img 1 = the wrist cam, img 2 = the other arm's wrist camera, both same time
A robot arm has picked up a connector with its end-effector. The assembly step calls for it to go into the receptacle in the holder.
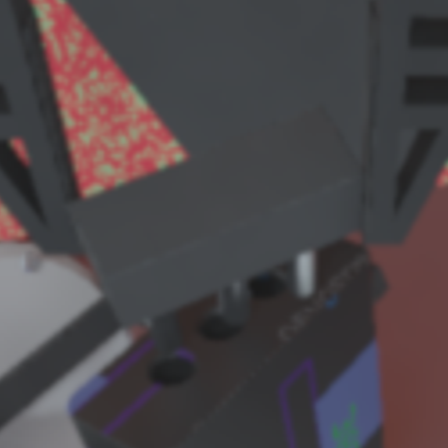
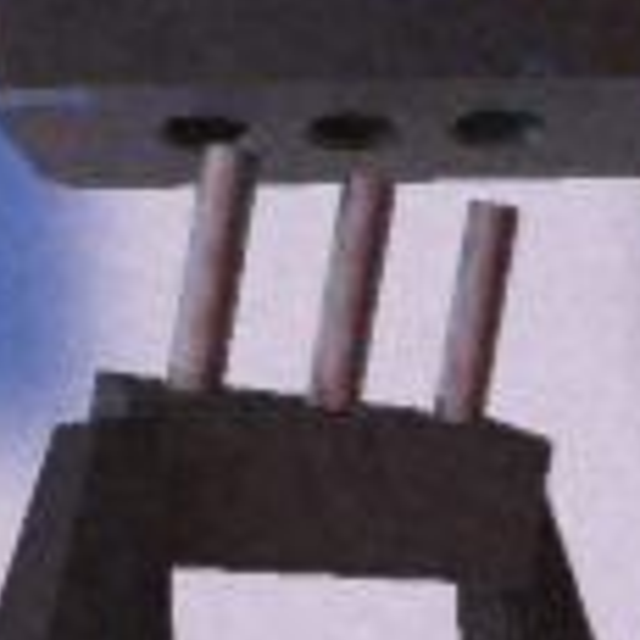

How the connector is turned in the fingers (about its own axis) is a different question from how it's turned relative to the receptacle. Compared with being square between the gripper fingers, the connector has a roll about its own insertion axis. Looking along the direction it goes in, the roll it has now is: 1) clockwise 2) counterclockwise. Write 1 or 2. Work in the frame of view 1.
2
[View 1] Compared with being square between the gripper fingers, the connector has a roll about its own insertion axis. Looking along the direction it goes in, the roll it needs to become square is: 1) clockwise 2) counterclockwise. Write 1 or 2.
1
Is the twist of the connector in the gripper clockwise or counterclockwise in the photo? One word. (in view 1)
counterclockwise
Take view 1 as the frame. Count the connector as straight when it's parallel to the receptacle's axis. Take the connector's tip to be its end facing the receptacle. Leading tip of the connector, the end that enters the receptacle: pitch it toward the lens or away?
Toward the lens
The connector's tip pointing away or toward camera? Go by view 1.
away
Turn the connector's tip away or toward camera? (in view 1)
toward
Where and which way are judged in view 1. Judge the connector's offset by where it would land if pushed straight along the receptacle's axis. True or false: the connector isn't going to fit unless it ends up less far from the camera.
False
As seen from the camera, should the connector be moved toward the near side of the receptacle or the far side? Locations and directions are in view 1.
far
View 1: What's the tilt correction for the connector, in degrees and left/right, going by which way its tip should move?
2° right
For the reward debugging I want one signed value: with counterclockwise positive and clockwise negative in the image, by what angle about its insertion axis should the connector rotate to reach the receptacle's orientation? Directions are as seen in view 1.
27°
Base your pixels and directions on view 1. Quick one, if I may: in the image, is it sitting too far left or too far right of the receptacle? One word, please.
right
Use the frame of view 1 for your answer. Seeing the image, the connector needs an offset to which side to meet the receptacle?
The left
